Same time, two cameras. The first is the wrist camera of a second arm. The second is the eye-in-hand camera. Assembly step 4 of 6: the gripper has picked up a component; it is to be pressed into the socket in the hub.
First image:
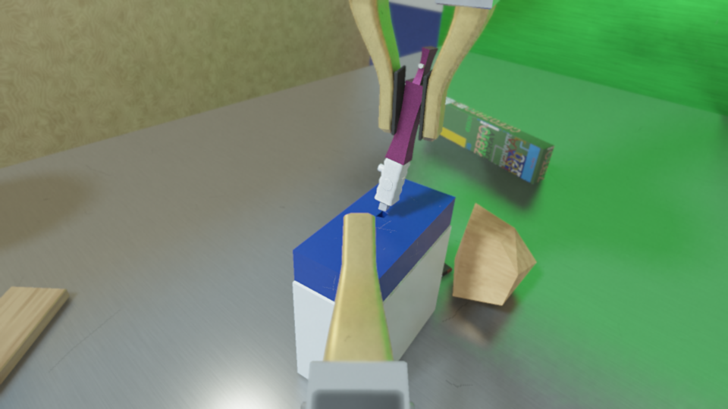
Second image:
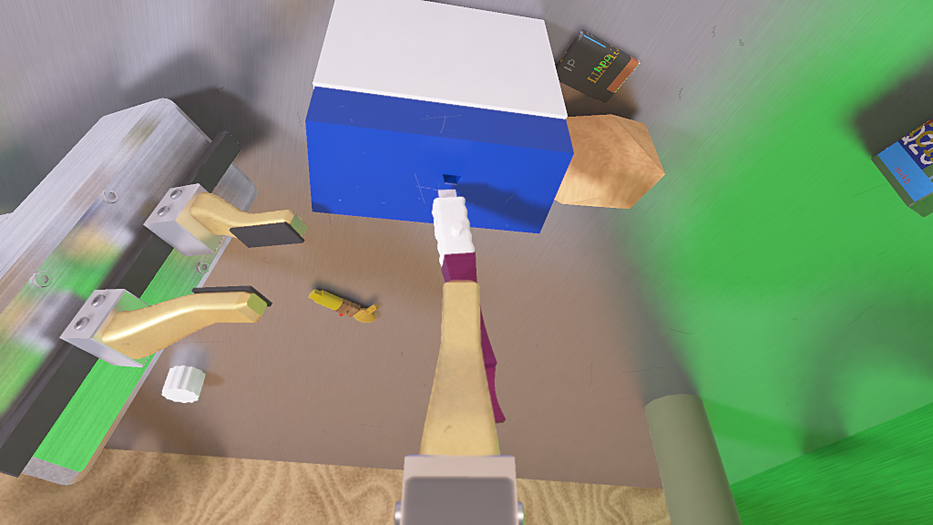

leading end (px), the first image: [384, 208]
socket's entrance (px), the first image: [382, 214]
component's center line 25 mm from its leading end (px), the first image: [399, 156]
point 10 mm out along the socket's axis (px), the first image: [384, 195]
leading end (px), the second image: [446, 192]
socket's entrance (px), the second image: [451, 179]
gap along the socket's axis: 4.5 mm
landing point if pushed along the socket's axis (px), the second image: [446, 182]
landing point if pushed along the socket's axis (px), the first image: [383, 217]

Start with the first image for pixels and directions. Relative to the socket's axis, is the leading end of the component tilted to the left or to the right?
left

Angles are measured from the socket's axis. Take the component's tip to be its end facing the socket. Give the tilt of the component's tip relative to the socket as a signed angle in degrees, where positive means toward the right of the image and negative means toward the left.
-10°

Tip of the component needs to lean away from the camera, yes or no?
Yes

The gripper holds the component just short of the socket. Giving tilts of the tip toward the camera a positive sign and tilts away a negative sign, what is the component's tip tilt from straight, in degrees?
+5°

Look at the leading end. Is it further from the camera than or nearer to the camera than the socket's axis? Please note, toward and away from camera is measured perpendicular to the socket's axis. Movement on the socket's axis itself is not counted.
nearer

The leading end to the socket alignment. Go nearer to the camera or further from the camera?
further

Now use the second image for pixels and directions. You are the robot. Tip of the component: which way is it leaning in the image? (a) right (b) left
b

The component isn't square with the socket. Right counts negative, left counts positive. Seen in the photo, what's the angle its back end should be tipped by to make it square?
7°

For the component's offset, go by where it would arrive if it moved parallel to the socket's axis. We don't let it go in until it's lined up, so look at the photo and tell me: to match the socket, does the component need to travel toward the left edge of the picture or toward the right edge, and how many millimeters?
Toward the right edge, 1.7 mm

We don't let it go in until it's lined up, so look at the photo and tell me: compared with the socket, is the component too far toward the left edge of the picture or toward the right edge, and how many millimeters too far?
Toward the left edge, 1.7 mm

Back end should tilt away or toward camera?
toward

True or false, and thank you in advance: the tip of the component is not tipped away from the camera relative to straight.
True
